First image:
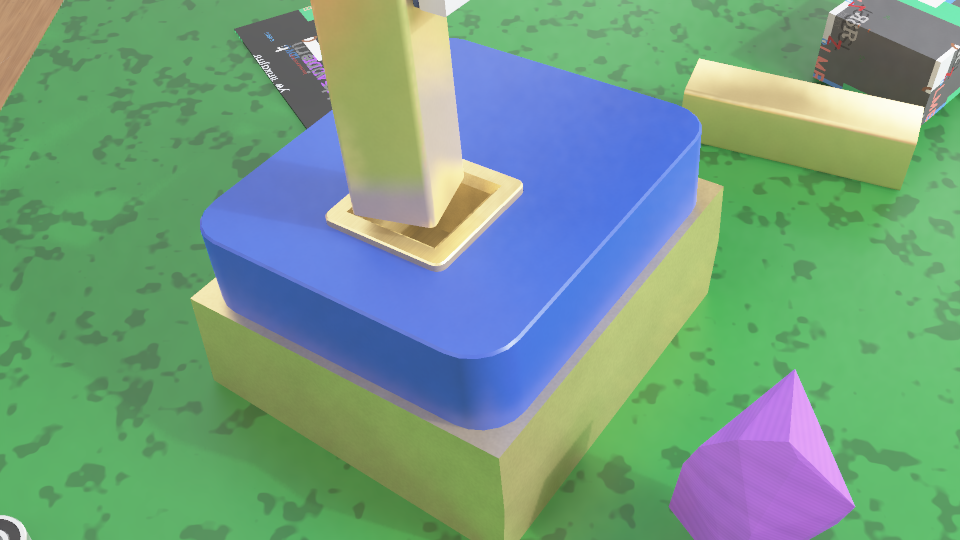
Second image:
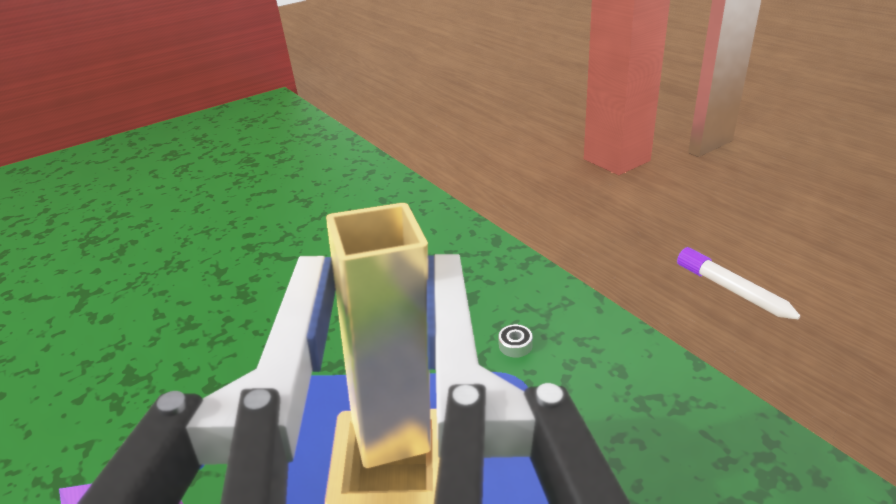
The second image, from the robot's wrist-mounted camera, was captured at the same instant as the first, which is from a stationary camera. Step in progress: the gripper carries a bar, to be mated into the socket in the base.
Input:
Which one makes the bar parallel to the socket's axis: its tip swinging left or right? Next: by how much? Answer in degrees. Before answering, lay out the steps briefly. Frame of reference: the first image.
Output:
Tip at [409, 193]
30 mm back along its center line: [391, 80]
If it were straight, that would be at [391, 80]
The difference has a component of 0.0 px right
At about 4.84 px/mm, that's 0.0 / 4.84 = 0.0 mm
Its rear end leans asin(0.0 / 30) = 0° that way
Final answer: 0 degrees
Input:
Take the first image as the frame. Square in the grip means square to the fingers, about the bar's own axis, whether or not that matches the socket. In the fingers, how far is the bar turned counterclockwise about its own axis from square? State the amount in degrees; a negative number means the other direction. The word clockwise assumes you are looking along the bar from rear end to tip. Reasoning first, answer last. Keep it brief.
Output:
Across its tip, its midline runs from [369, 187] to [450, 200]
Square in the fingers, that would run from [375, 180] to [444, 207]
So it's rolled about 16° counterclockwise
Final answer: 16
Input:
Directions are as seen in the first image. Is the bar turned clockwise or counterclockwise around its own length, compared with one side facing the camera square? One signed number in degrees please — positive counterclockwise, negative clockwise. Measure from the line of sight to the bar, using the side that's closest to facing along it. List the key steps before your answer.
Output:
Across its tip, its midline runs from [369, 187] to [450, 200]
Square to the camera, that would run from [365, 200] to [453, 187]
So it's rolled about 28° clockwise
Final answer: -28
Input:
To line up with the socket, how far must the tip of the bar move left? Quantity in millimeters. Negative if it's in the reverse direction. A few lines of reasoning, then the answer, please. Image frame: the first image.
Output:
Tip at [409, 193], socket at [424, 198]
Gap along the axis ≈ 4.3 mm
Pushed straight in, it lands at [411, 208]
Its miss has a component of 14.0 px left
Scale that way ≈ 4.37 px/mm
Offset = 14.0 / 4.37 = 3.2 mm
Final answer: -3.2
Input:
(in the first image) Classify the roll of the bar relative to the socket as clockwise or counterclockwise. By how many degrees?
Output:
counterclockwise, 16 degrees
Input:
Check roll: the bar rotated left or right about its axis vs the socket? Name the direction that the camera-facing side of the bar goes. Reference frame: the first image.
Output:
right
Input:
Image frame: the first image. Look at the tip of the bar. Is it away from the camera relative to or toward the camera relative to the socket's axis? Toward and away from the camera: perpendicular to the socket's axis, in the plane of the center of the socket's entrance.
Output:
toward
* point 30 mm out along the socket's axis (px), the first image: [408, 88]
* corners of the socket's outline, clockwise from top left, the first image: [358, 209], [416, 159], [490, 187], [433, 241]
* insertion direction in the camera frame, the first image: [0.08, 0.73, 0.68]
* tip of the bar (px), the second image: [390, 432]
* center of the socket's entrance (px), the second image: [389, 454]
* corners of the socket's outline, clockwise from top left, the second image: [355, 425], [426, 423], [426, 485], [348, 487]
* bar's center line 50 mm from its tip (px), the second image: [380, 302]
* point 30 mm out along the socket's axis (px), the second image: [383, 383]
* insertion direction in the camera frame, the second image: [0.00, 0.82, 0.57]
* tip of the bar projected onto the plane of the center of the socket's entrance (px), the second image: [391, 442]
